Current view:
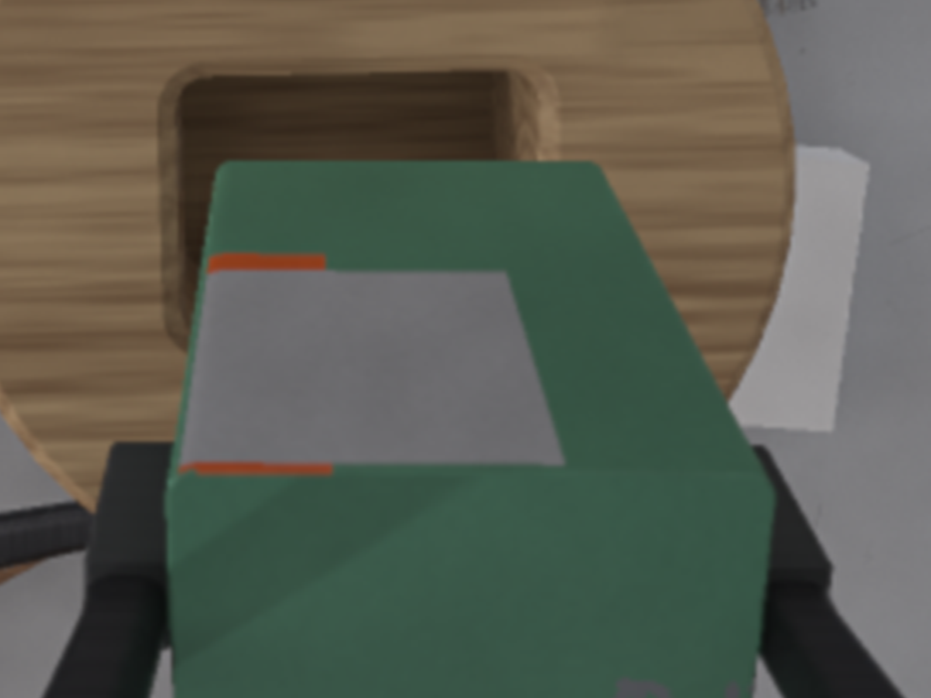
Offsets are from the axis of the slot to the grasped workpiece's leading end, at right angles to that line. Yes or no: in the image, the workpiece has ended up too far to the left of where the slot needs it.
No

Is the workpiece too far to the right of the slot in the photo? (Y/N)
Y

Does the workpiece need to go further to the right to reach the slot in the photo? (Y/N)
N

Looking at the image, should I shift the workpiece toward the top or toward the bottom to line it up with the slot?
Shift it toward the top of the image.

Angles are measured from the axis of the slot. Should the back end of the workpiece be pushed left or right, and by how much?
Right, 3°

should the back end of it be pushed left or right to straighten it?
right

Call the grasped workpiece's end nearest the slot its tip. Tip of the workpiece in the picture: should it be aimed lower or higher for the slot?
lower

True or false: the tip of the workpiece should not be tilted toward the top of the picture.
True
